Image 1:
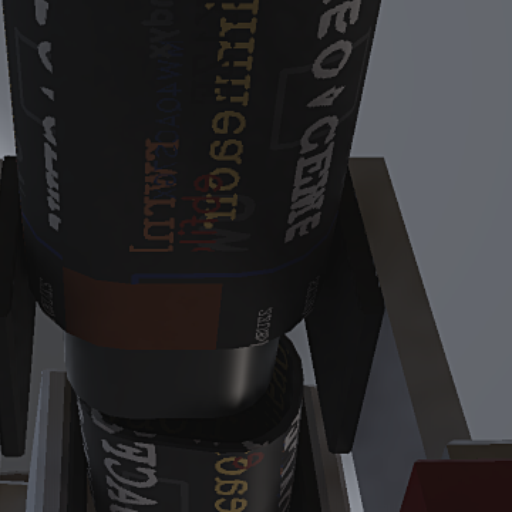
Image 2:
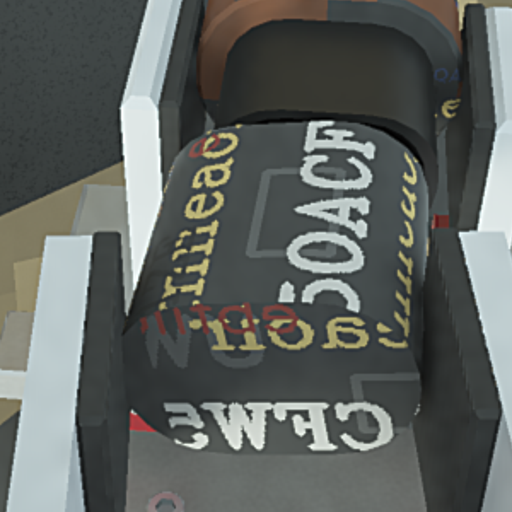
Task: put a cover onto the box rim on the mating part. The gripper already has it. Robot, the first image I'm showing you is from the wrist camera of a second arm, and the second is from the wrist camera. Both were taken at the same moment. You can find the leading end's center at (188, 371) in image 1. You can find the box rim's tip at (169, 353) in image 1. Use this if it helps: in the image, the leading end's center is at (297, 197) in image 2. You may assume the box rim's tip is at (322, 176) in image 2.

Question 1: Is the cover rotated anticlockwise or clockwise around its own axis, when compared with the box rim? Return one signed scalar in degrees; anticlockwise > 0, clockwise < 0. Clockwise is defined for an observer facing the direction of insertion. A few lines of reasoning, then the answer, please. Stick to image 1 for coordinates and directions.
Across its leading end, its midline runs from (77, 357) to (303, 385)
Matched to the box rim, that would run from (75, 375) to (302, 367)
So it's rolled about 10° anticlockwise
=> 10
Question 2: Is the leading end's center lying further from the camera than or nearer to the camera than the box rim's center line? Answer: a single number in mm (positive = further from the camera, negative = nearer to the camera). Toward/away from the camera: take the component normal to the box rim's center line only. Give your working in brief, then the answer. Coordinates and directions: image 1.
Leading end at (188, 371), box rim at (169, 353)
Gap along the axis ≈ 3.0 mm
Pushed straight on, it lands at (190, 356)
Its miss has a component of 1.3 px nearer to the camera
Scale that way ≈ 7.55 px/mm
Offset = 1.3 / 7.55 = 0.2 mm
=> -0.2
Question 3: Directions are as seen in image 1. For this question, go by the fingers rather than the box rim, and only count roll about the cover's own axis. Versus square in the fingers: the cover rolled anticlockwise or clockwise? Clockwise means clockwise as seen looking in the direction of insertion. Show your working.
Across its leading end, its midline runs from (77, 357) to (303, 385)
Square in the fingers, that would run from (75, 375) to (302, 366)
So it's rolled about 10° anticlockwise
=> anticlockwise
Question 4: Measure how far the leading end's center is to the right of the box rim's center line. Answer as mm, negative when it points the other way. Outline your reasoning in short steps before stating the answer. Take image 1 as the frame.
Leading end at (188, 371), box rim at (169, 353)
Gap along the axis ≈ 3.0 mm
Pushed straight on, it lands at (190, 356)
Its miss has a component of 21.2 px to the right
Scale that way ≈ 8.86 px/mm
Offset = 21.2 / 8.86 = 2.4 mm
=> 2.4
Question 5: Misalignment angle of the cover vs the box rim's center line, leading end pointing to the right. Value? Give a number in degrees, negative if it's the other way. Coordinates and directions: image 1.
-3
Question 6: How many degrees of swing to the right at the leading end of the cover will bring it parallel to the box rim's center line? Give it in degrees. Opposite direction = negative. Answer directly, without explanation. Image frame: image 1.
3
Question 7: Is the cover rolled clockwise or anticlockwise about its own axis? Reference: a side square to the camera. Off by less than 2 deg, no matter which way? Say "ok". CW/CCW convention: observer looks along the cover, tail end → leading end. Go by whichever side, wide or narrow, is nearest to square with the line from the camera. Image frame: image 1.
anticlockwise
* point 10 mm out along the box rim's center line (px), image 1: (166, 402)
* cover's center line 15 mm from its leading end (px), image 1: (189, 440)
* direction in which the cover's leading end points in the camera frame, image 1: [-0.04, -0.76, -0.65]
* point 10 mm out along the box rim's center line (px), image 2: (317, 242)
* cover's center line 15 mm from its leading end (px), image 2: (279, 303)
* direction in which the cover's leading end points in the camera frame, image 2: [0.13, -0.61, 0.78]
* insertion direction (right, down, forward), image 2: [0.08, -0.61, 0.79]
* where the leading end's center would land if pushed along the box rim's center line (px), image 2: (298, 178)
